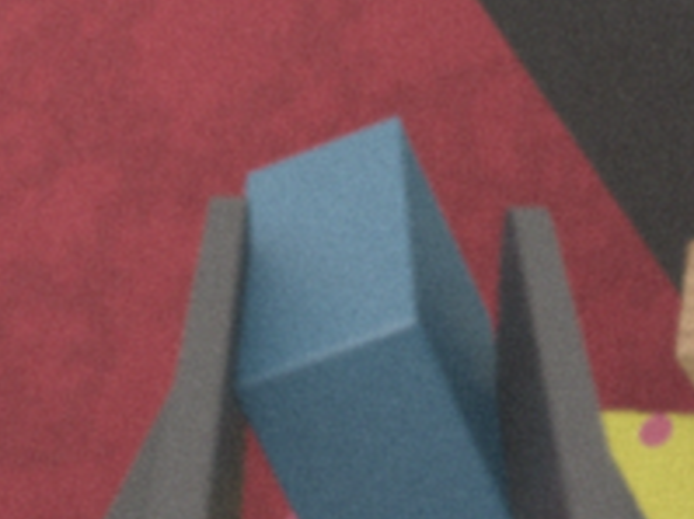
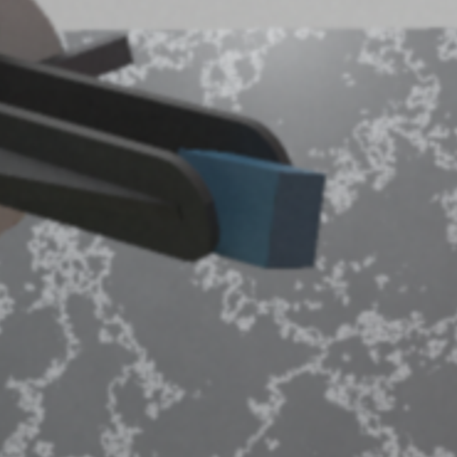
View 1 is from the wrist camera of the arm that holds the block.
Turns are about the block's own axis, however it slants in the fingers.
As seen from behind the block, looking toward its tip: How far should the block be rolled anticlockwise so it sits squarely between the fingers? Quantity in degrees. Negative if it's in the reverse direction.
-24
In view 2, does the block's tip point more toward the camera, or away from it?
toward
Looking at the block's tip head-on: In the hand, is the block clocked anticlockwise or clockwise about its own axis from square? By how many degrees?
24° clockwise
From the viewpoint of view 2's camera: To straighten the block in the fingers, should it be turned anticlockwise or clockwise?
anticlockwise
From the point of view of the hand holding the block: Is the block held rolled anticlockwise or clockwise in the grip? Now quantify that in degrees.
24° anticlockwise
